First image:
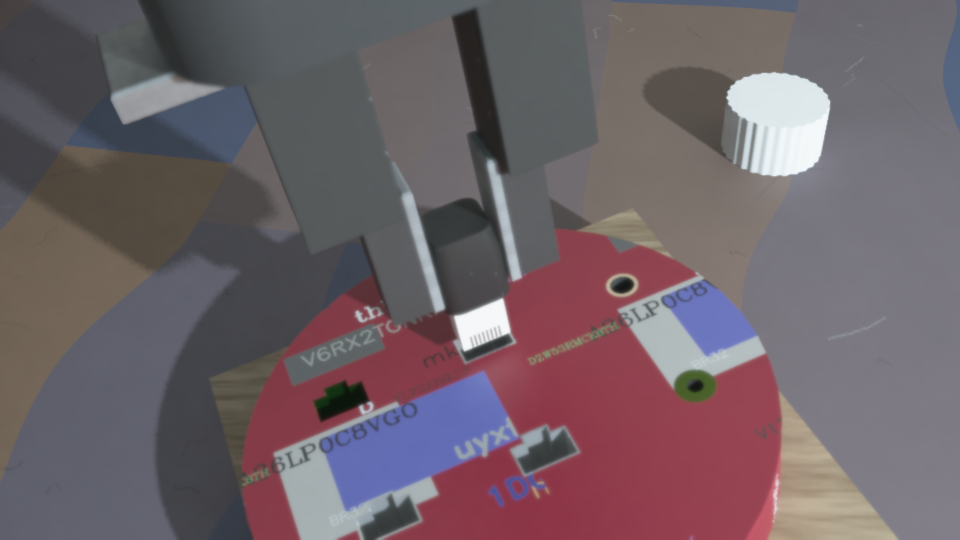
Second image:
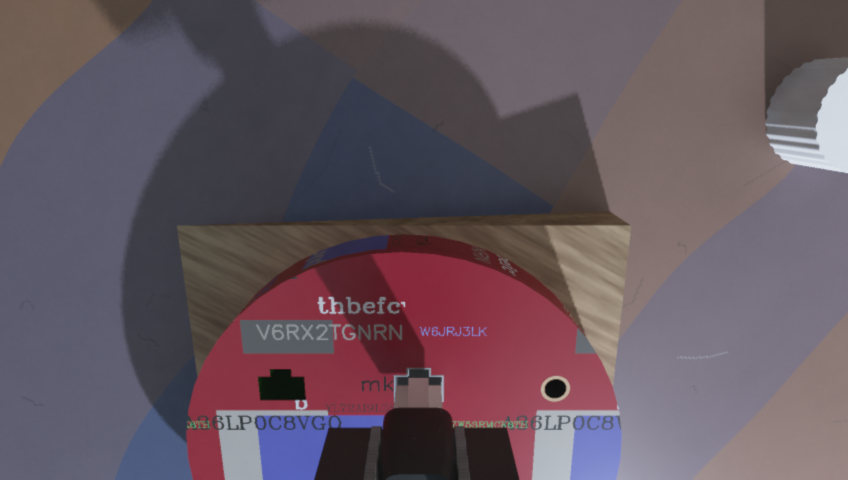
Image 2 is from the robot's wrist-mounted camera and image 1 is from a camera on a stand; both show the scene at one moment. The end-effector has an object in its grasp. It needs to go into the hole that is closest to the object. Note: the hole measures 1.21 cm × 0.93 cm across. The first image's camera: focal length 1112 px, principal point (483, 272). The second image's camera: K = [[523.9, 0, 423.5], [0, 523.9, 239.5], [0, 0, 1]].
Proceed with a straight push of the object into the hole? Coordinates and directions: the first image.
Yes. It's lined up and straight, so push it straight in.
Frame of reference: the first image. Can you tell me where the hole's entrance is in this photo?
(484, 342)
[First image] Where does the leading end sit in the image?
(482, 332)
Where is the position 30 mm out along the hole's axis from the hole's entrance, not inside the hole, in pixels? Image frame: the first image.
(461, 251)
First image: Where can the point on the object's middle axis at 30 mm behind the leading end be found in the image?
(458, 240)
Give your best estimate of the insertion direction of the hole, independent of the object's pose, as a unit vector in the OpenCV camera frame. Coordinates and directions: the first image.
[0.17, 0.70, 0.69]
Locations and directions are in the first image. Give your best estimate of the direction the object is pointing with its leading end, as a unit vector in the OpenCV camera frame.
[0.17, 0.70, 0.69]
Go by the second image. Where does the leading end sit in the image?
(418, 396)
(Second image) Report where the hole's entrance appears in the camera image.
(418, 388)
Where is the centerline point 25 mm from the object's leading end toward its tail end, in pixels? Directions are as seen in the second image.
(417, 463)
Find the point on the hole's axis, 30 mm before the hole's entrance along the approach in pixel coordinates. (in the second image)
(417, 467)
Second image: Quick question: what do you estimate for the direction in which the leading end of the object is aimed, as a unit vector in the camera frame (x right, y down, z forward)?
[0.00, -0.28, 0.96]
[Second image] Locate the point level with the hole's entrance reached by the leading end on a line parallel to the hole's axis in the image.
(418, 389)
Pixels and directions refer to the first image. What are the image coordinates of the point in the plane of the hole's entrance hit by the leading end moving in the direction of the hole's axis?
(484, 342)
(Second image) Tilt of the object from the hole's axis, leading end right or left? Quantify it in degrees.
0°
